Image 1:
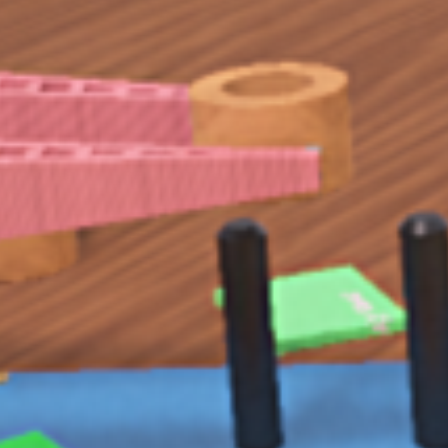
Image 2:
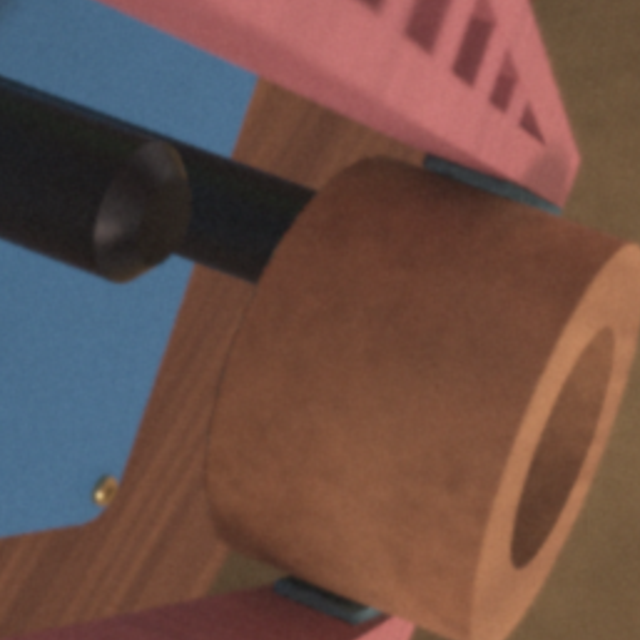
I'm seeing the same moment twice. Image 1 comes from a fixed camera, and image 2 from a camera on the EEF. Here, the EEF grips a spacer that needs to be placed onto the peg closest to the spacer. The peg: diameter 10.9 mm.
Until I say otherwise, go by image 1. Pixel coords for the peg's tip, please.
(240, 223)
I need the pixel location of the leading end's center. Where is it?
(275, 180)
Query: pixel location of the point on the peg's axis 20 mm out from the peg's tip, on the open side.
(232, 131)
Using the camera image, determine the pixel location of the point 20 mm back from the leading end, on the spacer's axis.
(267, 87)
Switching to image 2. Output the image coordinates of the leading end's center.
(319, 355)
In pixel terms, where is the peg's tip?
(165, 222)
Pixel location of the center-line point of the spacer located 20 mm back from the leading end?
(556, 445)
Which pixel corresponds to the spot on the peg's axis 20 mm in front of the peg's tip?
(414, 315)
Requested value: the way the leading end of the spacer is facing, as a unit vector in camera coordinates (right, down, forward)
[-0.93, -0.34, 0.15]
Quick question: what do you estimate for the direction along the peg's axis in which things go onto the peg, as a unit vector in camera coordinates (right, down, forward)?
[-0.93, -0.34, 0.15]
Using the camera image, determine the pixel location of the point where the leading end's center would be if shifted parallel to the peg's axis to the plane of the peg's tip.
(195, 307)
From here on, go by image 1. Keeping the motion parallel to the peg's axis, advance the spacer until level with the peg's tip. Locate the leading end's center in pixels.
(279, 230)
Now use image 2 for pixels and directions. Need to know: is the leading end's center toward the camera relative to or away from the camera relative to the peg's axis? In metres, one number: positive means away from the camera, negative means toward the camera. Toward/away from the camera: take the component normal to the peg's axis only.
0.0095
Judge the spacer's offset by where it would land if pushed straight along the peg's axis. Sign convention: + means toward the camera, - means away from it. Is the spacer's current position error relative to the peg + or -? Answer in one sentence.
The error is -.
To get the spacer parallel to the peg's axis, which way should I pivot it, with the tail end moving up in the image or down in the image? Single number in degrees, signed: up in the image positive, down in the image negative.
0
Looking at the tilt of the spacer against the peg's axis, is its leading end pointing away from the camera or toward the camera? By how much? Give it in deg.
0°
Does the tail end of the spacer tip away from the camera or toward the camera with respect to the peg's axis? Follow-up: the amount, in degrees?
0°
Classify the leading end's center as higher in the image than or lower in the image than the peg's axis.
Lower
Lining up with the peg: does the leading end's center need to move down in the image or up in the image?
Up
